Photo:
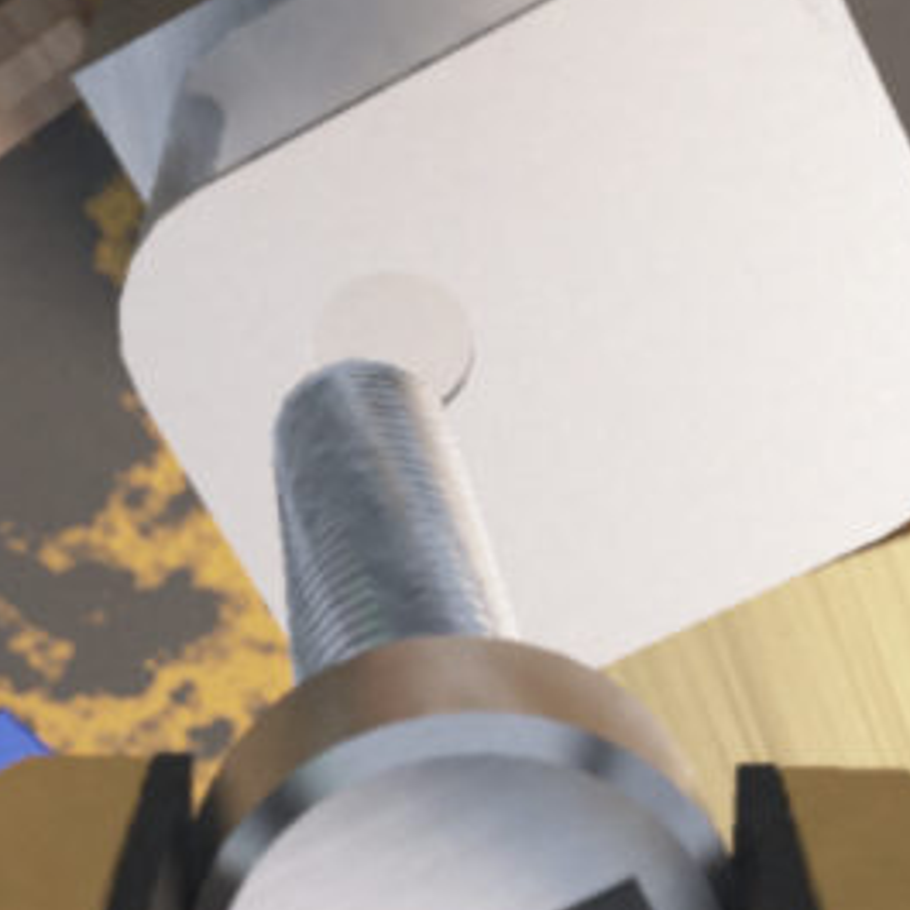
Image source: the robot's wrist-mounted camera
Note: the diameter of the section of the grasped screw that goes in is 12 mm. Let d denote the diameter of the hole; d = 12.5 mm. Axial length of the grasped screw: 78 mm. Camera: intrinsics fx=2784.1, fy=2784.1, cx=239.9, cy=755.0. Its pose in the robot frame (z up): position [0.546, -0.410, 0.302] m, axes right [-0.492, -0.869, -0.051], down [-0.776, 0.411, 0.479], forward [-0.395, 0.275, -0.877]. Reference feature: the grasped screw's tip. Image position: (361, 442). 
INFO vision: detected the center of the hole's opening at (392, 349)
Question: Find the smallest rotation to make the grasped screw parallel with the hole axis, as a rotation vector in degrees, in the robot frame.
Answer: [-6, -3, 0]
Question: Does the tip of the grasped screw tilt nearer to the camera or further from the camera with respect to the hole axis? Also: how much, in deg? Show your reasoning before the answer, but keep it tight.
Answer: If it were straight, the grasped screw would be seen about 22° from end-on
It's seen about 16° from end-on
Its rear end leans 22 - 16 = 6° nearer to the camera, so its tip points further from the camera
Answer: 6° further
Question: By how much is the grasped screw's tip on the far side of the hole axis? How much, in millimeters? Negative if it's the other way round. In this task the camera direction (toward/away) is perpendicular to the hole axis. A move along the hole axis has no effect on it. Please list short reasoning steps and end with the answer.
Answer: Tip at (361, 442), hole at (392, 349)
Gap along the axis ≈ 33.5 mm
Pushed straight in, it lands at (367, 274)
Its miss has a component of 74.0 px nearer to the camera
Scale that way ≈ 12.51 px/mm
Offset = 74.0 / 12.51 = 5.9 mm
Answer: -5.9
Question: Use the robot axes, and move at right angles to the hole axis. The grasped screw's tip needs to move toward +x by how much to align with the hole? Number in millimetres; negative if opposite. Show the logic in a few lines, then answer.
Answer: Move to the right ≈ 2.1 mm, along [-0.49, -0.87, 0.00]
Move further from the camera ≈ 5.9 mm, along [-0.87, 0.49, 0.00]
x: 2.1 × -0.49 + 5.9 × -0.87 = -6.2 mm
Answer: -6.2
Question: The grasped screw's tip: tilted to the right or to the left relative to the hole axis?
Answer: left
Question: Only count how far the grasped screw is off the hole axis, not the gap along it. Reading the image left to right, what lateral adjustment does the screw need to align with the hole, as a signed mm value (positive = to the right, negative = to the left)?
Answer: +2.1 mm
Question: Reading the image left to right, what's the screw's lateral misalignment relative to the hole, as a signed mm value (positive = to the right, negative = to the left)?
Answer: -2.1 mm
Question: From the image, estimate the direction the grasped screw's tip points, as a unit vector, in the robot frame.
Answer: [-0.06, 0.11, -0.99]
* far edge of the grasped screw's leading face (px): (360, 526)
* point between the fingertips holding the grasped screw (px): (461, 845)
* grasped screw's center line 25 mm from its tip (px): (386, 565)
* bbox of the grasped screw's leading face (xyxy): [273, 357, 448, 526]
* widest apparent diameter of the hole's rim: 163 px
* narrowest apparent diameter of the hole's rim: 153 px
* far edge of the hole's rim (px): (390, 425)
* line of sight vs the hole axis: 20°
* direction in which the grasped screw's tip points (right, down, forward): [-0.02, -0.38, 0.92]
